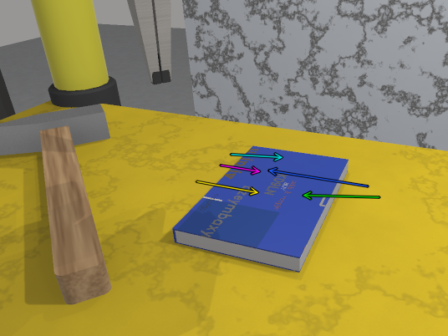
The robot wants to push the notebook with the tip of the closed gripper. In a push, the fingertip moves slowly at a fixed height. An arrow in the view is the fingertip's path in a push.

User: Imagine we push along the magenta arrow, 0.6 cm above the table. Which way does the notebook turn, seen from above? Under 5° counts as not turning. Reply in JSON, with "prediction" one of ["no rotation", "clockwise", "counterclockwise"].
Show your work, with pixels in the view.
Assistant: The push goes from (220, 165) to (259, 171).
In the view, it goes mostly right.
The center of mass is at (271, 196).
The push's line passes above the center of mass.
Pushing right, above the center of mass, turns it clockwise.
Answer: {"prediction": "clockwise"}
